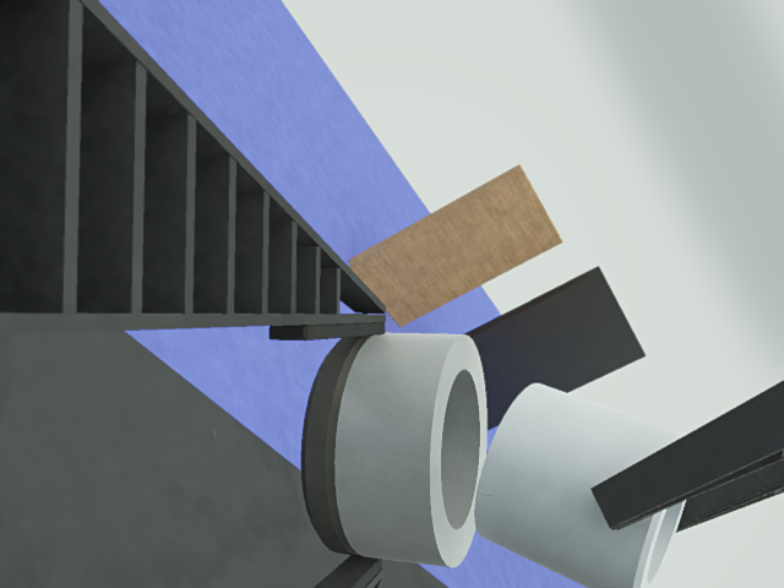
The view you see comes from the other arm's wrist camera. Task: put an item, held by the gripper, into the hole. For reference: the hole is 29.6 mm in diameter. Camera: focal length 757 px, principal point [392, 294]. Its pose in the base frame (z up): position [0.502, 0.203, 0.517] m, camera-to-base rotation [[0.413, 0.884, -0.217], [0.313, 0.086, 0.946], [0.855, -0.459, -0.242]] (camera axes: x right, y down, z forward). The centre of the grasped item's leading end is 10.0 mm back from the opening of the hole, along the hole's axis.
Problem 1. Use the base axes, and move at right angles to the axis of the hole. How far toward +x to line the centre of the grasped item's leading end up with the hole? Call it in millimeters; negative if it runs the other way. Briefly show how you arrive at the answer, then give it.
Move toward the bottom of the picture ≈ -1.5 mm, along [0.88, -0.13, -0.46]
Move further from the camera ≈ 1.5 mm, along [0.12, 0.99, -0.04]
x: -1.5 × 0.88 + 1.5 × 0.12 = -1.1 mm
Answer: -1.1
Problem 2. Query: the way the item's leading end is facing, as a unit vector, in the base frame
[-0.68, 0.19, -0.71]
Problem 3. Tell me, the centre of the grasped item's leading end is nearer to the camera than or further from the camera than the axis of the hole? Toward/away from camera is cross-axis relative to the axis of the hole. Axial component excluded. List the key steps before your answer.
Leading end at [513, 460], hole at [462, 448]
Gap along the axis ≈ 10.0 mm
Pushed straight in, it lands at [460, 456]
Its miss has a component of 1.9 px nearer to the camera
Scale that way ≈ 1.3 px/mm
Offset = 1.9 / 1.3 = 1.5 mm
Answer: nearer
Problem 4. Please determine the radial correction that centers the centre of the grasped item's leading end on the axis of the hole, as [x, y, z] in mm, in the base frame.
[-1.2, 1.7, 0.7]
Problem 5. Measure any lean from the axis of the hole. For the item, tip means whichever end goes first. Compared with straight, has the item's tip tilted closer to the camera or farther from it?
Farther from the camera.
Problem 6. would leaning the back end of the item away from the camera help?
yes
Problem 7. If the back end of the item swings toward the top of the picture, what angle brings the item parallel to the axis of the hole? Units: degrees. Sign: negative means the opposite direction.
17
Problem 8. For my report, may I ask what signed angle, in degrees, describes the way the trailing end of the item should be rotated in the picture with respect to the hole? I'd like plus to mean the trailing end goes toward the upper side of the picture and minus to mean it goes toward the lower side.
+17°
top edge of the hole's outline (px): [466, 369]
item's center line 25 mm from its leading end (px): [650, 516]
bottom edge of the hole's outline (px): [458, 529]
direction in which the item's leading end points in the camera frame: [-0.83, -0.26, 0.50]
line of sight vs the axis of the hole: 76°
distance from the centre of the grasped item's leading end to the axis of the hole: 2.1 mm
